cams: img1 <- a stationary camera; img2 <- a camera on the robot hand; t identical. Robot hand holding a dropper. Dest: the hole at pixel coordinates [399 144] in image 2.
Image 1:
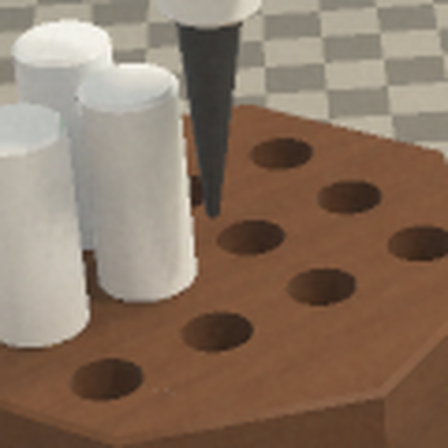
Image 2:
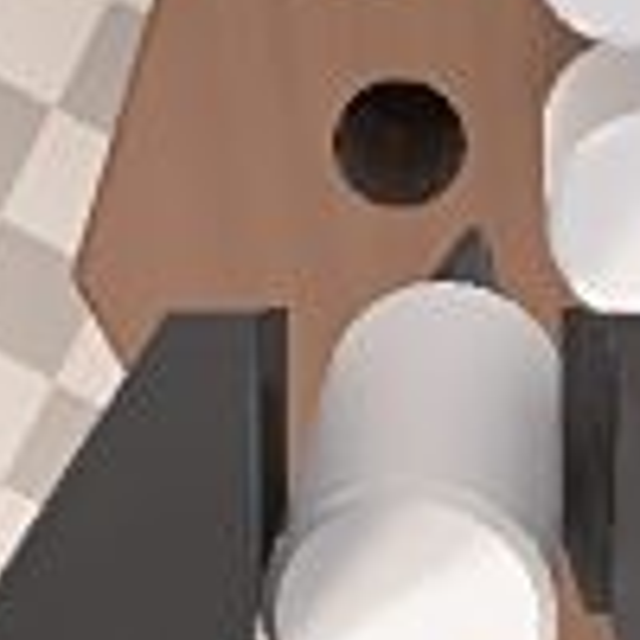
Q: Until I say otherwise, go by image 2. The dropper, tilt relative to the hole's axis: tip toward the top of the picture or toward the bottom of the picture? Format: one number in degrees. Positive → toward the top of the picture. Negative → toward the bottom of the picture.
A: 3

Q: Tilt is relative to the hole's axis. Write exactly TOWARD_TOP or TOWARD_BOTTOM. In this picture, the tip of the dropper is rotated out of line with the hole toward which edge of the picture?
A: TOWARD_TOP

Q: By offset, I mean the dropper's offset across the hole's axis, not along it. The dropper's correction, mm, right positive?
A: -7 mm

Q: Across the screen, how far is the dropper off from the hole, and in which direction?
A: 7 mm to the right

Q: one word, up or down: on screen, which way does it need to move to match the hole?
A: up

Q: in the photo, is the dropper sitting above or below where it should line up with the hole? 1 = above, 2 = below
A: 2

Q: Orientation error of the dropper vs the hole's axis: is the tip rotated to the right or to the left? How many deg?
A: 2° right
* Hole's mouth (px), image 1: (217, 331)
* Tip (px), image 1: (212, 214)
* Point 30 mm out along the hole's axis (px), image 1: (203, 178)
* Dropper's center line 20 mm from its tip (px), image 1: (210, 110)
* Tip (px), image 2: (473, 239)
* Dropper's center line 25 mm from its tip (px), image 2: (457, 331)
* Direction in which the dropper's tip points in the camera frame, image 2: [0.12, -0.32, 0.94]
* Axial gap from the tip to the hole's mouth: 18 mm
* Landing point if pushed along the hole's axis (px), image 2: (477, 195)
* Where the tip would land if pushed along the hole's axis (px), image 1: (220, 304)
